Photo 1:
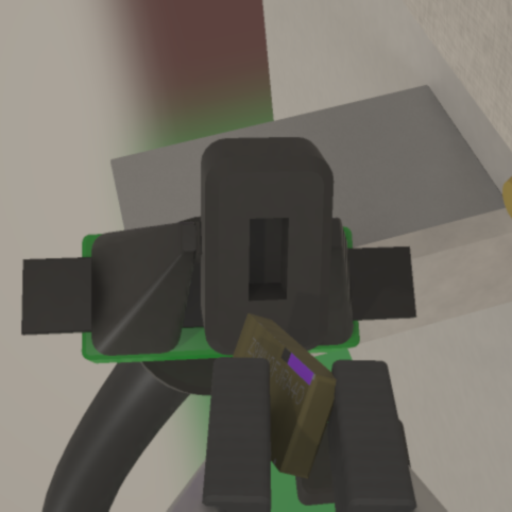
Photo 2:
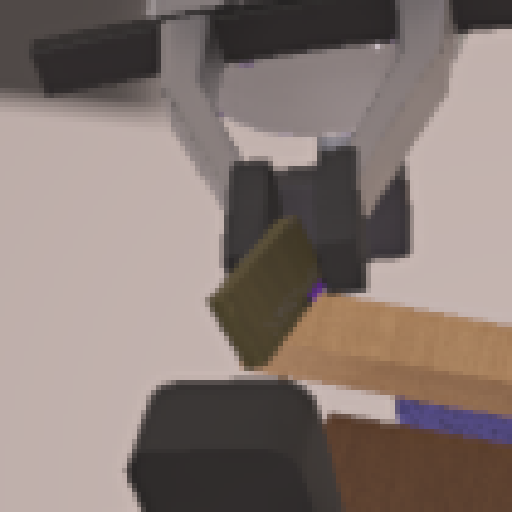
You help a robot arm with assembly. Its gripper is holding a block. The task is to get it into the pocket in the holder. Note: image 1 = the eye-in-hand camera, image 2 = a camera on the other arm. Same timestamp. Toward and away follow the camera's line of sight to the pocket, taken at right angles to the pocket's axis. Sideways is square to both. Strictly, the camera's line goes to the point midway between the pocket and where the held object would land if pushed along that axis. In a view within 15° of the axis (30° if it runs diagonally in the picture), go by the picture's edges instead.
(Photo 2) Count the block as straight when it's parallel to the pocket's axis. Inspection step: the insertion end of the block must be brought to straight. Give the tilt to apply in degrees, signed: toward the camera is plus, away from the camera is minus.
-5°

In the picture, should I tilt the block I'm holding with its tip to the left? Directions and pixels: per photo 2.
No

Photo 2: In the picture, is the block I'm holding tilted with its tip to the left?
Yes

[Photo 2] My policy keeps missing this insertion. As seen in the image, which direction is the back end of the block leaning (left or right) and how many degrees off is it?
Right, 14 degrees

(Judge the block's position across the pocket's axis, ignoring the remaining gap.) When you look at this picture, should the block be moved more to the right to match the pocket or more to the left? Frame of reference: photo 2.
right

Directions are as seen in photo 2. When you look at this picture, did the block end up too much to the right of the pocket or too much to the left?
left

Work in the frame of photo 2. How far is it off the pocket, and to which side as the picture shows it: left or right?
9 mm to the left

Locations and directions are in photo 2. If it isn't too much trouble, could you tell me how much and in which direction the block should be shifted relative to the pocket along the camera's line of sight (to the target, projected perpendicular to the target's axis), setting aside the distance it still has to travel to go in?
3 mm away from the camera
